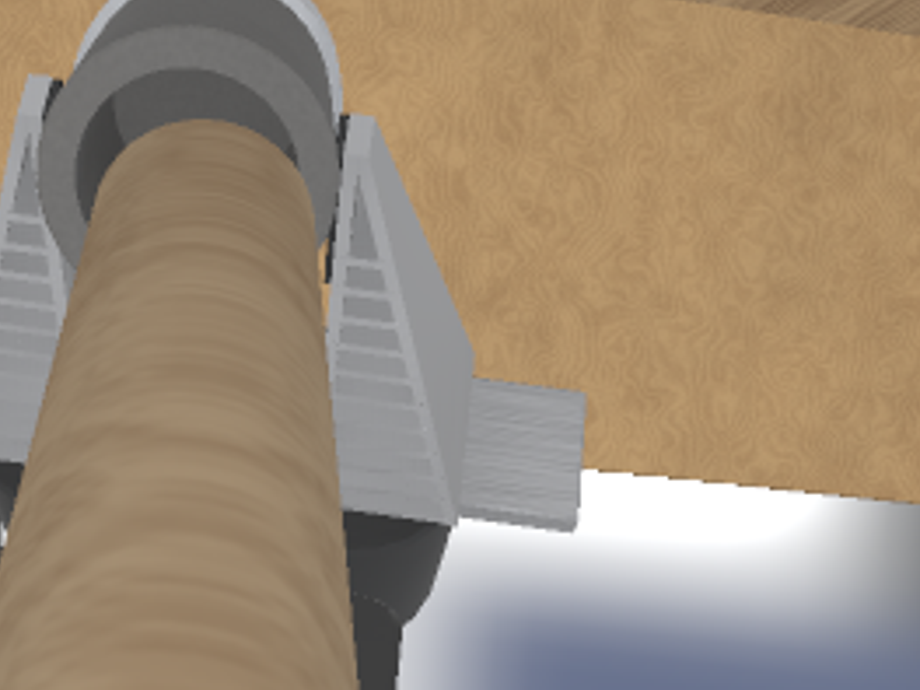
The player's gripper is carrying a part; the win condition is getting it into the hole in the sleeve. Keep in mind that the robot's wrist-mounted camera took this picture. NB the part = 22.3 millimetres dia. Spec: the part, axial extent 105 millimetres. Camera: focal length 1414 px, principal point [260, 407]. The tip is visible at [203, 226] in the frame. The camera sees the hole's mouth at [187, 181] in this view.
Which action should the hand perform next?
Tilt the part's tail end 2.4° to the left and 4.6° toward the viewer, pivoting on its tip. Shift the part 0.0026 m to the left and 0.0016 m toward the viewer. Then guide it straight in.
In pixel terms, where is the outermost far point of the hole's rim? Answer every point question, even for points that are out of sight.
[165, 284]
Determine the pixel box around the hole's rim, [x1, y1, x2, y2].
[74, 68, 299, 287]
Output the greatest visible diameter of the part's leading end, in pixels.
221
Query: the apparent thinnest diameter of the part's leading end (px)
204
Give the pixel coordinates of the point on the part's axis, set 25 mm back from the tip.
[194, 339]
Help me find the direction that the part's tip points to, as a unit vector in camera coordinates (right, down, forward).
[0.00, -0.50, 0.87]
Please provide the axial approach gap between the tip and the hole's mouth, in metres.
0.0088
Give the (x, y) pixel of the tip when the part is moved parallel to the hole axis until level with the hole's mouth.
[208, 201]
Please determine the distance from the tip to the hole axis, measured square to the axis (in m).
0.0031
